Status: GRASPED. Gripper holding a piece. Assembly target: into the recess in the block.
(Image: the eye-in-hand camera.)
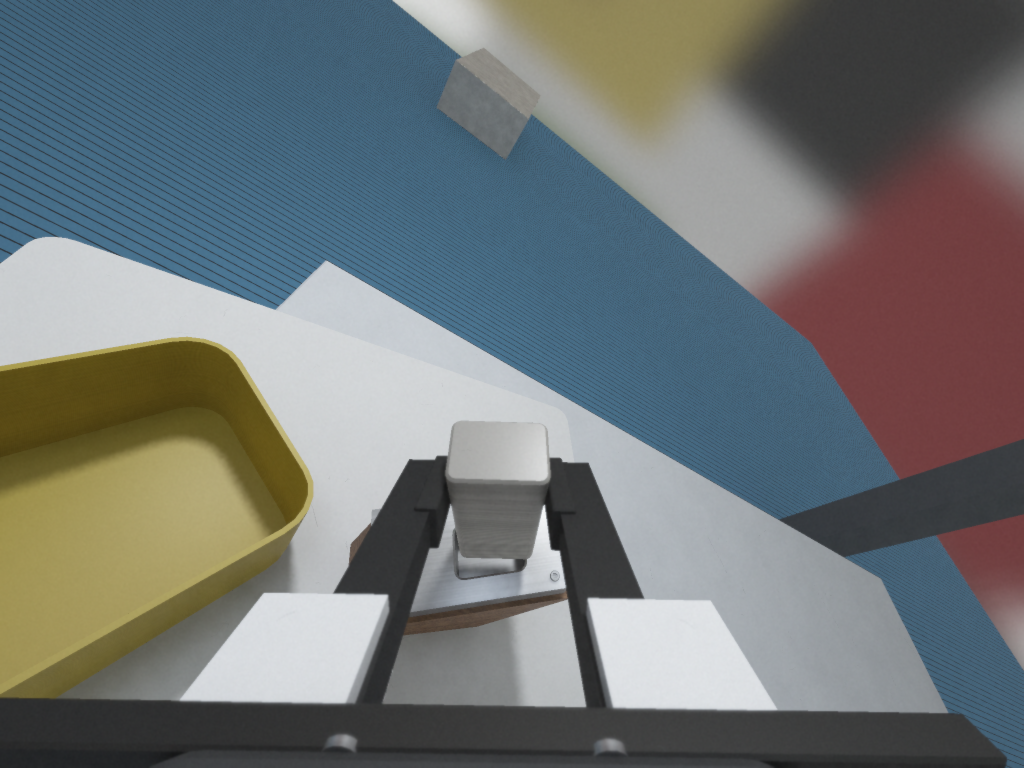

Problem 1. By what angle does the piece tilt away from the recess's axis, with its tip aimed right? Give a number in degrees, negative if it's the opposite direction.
-1

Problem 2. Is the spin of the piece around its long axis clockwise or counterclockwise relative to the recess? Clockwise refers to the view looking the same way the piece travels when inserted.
Clockwise

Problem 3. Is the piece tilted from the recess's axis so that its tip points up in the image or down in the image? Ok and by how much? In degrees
Down, 6 degrees

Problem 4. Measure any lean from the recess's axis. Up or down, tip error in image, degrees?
Down 6°

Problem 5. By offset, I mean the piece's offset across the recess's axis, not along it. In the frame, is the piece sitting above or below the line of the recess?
Above

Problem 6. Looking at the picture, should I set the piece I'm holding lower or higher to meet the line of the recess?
lower

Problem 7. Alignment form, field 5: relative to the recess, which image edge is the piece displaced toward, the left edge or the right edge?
Right edge

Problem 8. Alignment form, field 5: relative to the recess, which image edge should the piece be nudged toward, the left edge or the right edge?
Left edge
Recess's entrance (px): [489, 547]
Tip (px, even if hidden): [496, 532]
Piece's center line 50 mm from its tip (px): [498, 480]
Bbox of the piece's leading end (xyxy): [461, 509, 530, 557]
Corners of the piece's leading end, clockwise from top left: [465, 509], [529, 511], [530, 557], [461, 556]
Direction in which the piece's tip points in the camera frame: [-0.04, 0.66, 0.75]
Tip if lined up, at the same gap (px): [488, 538]
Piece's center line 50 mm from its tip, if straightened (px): [496, 494]
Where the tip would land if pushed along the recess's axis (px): [497, 541]
